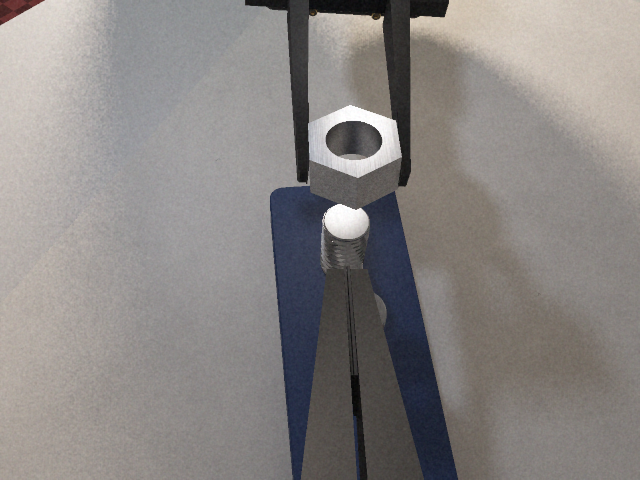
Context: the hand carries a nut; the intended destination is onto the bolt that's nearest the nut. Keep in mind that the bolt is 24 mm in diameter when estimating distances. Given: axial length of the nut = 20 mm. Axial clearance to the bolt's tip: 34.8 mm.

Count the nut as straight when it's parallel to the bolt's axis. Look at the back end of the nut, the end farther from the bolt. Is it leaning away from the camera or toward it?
Away
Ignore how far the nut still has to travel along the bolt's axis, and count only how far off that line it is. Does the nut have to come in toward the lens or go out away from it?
in
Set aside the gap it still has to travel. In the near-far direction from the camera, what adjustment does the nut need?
Move it nearer the camera.
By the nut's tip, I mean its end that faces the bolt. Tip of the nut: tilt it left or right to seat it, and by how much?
Left by 2.9°
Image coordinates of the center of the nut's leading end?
(352, 173)
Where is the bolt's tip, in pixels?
(346, 221)
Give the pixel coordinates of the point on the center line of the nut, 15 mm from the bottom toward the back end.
(353, 148)
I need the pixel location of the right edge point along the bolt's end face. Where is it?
(368, 223)
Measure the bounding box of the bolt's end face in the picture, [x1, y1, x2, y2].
[324, 203, 368, 239]
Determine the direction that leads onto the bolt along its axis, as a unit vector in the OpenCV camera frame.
[-0.04, 0.56, 0.83]
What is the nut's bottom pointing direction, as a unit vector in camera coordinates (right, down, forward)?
[0.00, 0.61, 0.79]
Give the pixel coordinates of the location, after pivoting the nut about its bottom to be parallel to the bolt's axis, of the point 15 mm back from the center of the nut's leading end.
(354, 150)
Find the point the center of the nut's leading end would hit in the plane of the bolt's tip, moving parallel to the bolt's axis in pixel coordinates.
(346, 218)
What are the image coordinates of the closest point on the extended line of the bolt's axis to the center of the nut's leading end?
(352, 175)
